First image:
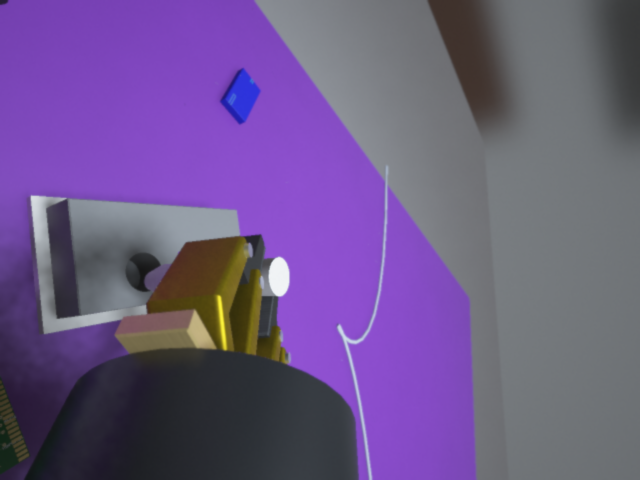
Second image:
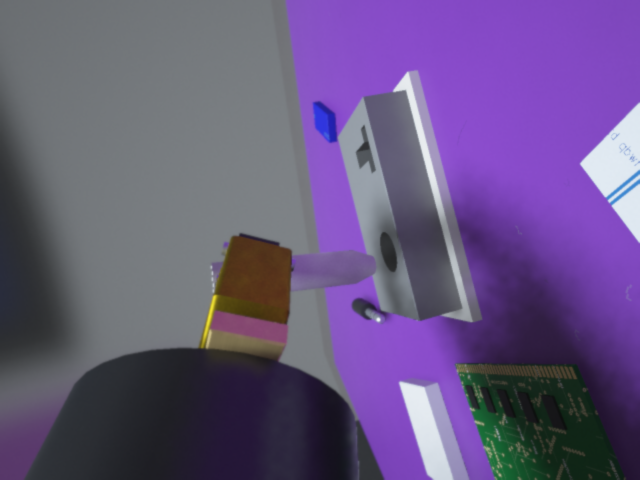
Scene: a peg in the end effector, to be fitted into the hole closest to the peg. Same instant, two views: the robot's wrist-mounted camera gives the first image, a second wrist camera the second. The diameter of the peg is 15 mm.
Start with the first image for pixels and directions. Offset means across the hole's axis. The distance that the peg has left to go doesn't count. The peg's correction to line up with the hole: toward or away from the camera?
Away
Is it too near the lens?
Yes
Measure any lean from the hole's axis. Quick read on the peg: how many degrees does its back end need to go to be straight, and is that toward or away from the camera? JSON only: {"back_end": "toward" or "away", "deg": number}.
{"back_end": "toward", "deg": 8}
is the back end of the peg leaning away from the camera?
yes
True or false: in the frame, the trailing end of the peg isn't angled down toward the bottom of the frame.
False
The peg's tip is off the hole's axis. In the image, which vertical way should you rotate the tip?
Down
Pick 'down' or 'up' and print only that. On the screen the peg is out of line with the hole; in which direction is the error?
down
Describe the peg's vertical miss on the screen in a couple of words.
Too far down
